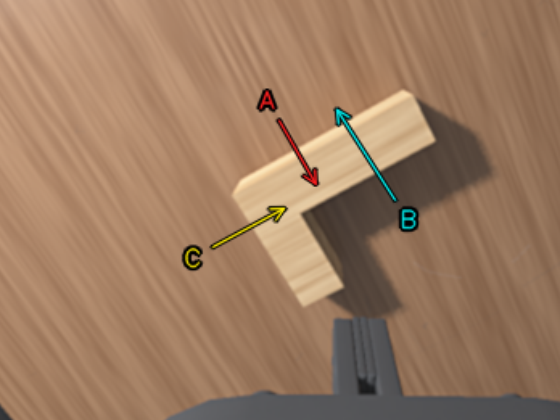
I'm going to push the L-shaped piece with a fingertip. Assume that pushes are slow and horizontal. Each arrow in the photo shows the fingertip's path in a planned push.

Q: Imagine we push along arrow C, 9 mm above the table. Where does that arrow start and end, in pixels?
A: From [212, 247] to [284, 208]

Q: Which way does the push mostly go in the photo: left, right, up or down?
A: right

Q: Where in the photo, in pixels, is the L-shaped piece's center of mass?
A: [321, 191]

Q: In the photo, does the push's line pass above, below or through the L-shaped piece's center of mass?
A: Through it

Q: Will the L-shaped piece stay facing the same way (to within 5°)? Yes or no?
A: Yes
